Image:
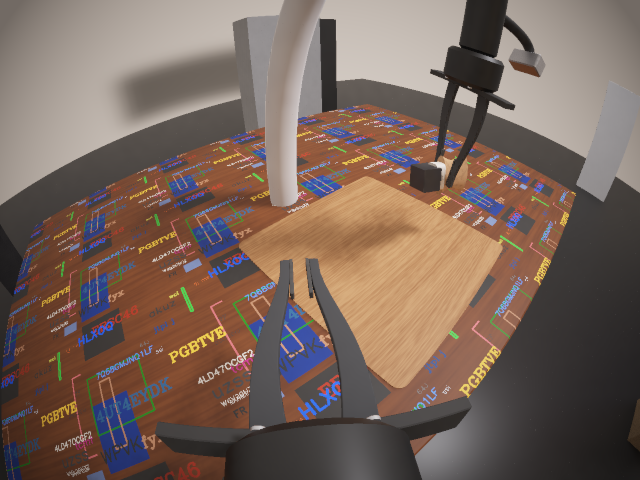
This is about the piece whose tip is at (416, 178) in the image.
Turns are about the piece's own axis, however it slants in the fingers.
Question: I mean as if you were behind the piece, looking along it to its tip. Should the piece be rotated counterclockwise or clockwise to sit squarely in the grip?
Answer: counterclockwise
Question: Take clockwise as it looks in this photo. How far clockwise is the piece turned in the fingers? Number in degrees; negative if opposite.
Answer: -16.6
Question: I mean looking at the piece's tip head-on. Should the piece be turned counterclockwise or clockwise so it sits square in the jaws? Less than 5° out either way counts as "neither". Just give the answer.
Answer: clockwise
